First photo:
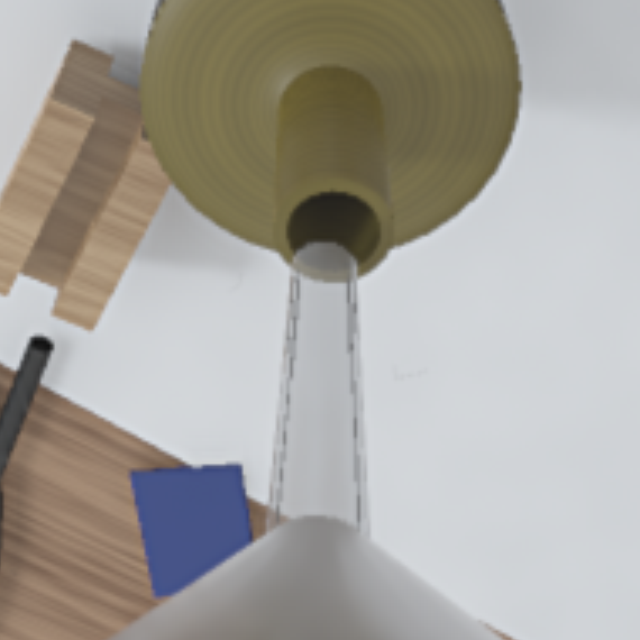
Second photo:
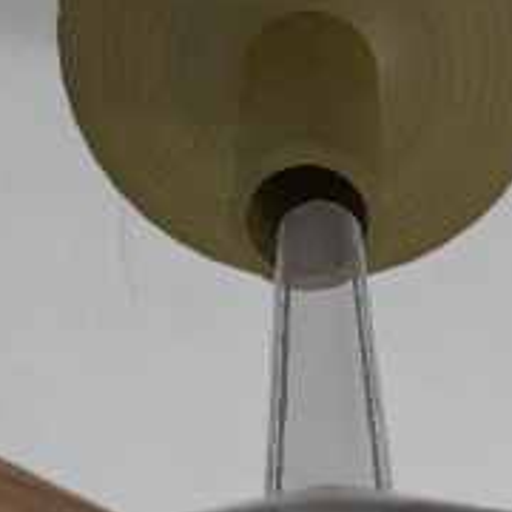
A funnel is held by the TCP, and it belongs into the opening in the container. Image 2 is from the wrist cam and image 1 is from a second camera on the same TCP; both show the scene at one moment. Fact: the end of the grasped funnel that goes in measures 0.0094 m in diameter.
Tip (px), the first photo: (324, 269)
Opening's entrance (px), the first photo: (333, 232)
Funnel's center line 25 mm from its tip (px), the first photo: (320, 415)
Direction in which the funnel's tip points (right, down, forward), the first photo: [0.05, -0.45, 0.89]
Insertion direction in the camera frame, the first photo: [0.03, -0.43, 0.90]
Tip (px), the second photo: (319, 239)
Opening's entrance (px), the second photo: (307, 221)
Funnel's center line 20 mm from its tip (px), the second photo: (324, 359)
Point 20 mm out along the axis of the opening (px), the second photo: (305, 340)
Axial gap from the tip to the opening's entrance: 5.8 mm
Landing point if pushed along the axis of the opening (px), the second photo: (319, 208)
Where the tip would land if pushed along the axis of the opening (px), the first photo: (323, 241)
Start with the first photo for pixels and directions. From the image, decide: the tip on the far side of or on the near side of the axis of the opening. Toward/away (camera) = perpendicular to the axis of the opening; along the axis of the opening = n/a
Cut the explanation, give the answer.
Far side
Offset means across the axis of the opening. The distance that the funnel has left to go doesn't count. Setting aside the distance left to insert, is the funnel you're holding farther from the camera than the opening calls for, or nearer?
Farther
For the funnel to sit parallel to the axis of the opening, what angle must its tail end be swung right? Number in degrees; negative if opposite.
1
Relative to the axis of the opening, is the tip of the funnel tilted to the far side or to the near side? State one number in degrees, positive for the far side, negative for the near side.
-1
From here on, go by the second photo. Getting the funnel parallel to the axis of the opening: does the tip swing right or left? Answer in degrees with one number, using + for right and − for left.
1
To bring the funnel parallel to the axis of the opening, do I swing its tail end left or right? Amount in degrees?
Left, 1 degree
